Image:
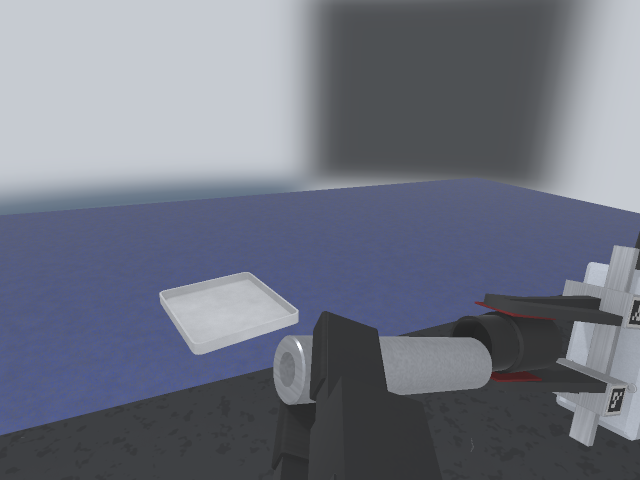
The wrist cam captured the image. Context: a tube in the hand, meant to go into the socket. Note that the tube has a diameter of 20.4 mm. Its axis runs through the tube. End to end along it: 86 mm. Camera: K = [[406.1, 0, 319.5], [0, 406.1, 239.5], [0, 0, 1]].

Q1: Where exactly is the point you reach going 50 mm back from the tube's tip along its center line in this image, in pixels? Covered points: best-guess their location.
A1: [378, 365]
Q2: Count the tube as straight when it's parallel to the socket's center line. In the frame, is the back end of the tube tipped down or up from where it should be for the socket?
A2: up
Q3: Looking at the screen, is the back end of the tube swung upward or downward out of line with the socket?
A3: upward
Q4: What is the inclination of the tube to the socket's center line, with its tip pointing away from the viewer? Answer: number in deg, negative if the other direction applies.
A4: 4
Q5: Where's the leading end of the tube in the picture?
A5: [470, 362]
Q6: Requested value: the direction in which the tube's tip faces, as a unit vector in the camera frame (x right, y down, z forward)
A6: [0.85, 0.13, 0.52]
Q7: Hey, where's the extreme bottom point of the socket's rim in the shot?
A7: [476, 369]
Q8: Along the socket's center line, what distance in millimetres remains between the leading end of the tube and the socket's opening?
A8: 1.0 mm
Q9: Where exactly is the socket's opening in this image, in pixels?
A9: [471, 344]
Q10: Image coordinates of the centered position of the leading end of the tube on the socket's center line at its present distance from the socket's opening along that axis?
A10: [469, 344]
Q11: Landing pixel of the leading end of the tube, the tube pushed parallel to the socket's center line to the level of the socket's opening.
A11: [472, 362]
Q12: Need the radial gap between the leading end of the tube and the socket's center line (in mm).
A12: 7.5 mm
